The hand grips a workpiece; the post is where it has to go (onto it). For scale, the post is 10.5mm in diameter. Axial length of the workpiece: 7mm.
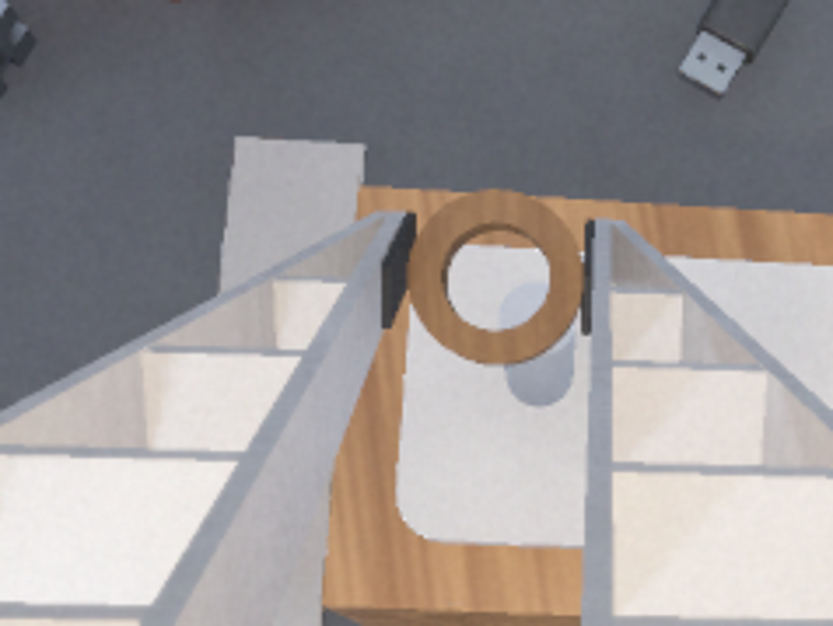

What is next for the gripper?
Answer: Swing the workpiece's back end 10° toward the top of the picture, pivoting on its bottom. Shift the workpiece 4 mm right and 4 mm toward the top of the picture. Then slide it straight on.
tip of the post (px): x=537, y=318
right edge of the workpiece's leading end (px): x=583, y=284
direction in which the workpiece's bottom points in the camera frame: [-0.07, 0.05, 1.00]
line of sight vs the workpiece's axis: 7°
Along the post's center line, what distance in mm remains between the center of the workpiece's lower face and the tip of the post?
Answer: Hard to tell when looking along the axis: probably 25 to 47 mm. A side view would help.
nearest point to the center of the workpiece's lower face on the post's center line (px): x=535, y=252
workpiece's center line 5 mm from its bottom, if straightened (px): x=498, y=270
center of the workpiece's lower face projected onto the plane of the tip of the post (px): x=507, y=344
